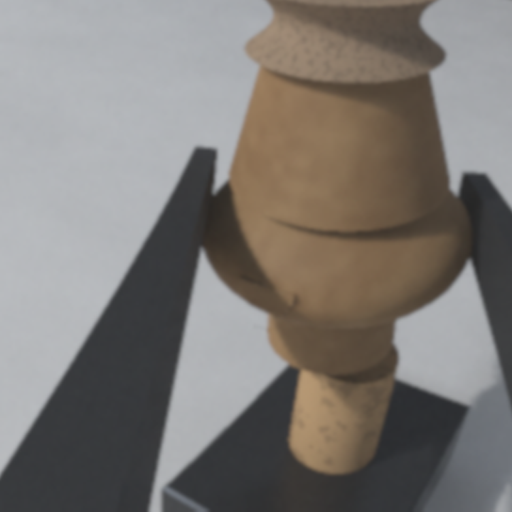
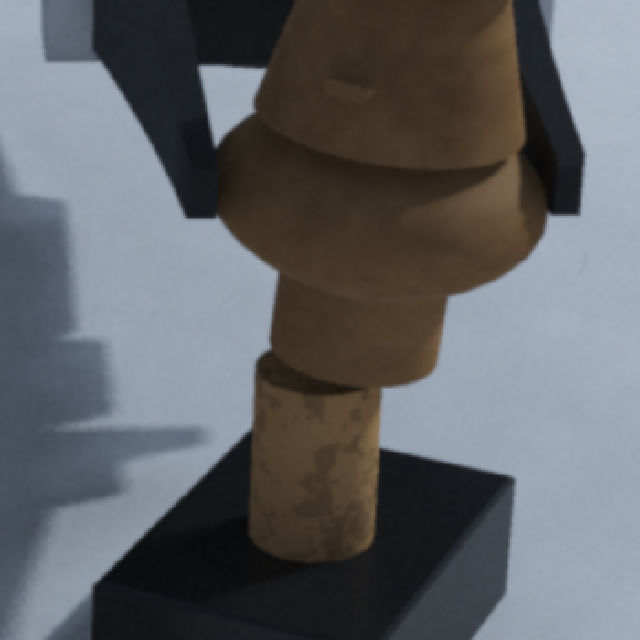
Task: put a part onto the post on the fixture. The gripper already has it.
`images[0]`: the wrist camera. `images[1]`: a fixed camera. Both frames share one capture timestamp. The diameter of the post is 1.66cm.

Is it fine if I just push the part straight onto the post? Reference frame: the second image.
Not yet. Tilt the part's top 5 degrees left, pivoting on its bottom. Shift the part 4.2 mm left and 0.5 mm away from the camera. Then push it straight on.
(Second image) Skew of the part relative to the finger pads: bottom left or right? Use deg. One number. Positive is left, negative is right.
5
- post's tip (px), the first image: (352, 352)
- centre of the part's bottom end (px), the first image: (330, 334)
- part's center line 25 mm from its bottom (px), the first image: (337, 212)
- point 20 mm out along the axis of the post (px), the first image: (371, 259)
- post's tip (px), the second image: (319, 367)
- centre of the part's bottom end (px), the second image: (352, 351)
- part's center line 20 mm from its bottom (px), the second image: (375, 207)
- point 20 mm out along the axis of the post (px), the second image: (326, 223)
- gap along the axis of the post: 2.8 mm
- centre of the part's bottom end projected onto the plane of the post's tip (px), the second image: (351, 371)
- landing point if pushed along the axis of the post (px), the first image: (328, 346)
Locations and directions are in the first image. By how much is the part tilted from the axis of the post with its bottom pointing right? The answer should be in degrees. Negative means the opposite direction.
5
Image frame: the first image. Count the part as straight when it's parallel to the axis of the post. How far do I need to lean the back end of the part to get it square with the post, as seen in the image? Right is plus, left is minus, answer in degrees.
5°
